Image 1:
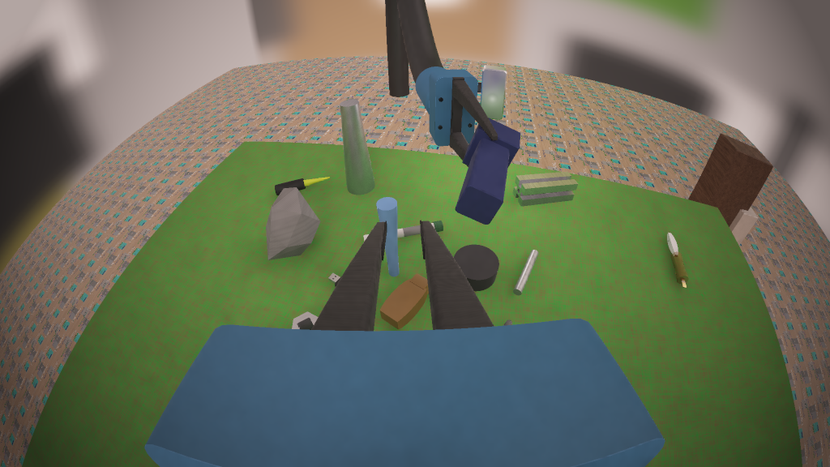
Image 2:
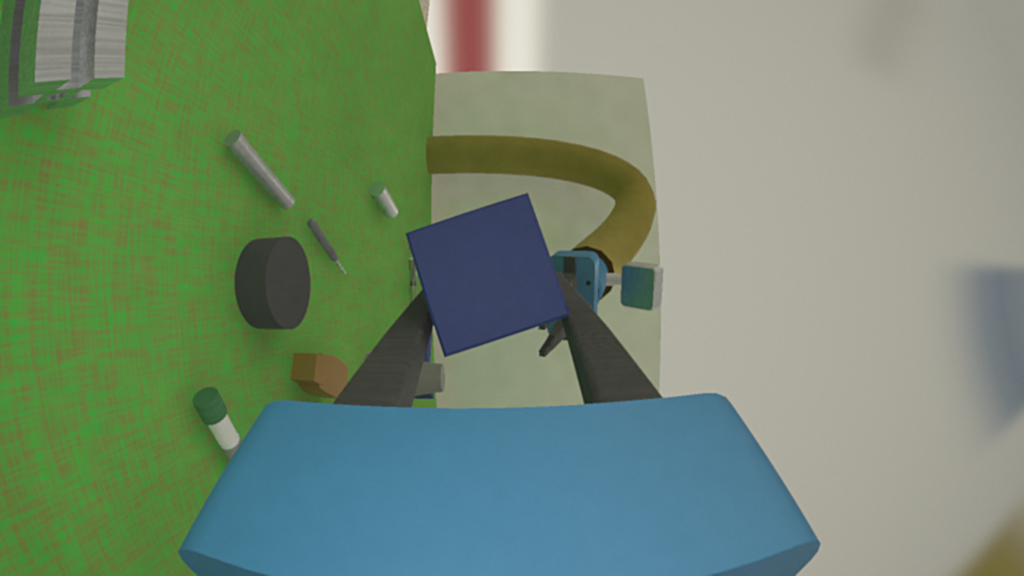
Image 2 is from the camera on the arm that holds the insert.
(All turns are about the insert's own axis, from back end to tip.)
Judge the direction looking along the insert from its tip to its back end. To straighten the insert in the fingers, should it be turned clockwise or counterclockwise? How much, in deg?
Counterclockwise, 17 deg

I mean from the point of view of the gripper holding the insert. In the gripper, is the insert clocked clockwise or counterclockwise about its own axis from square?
Counterclockwise
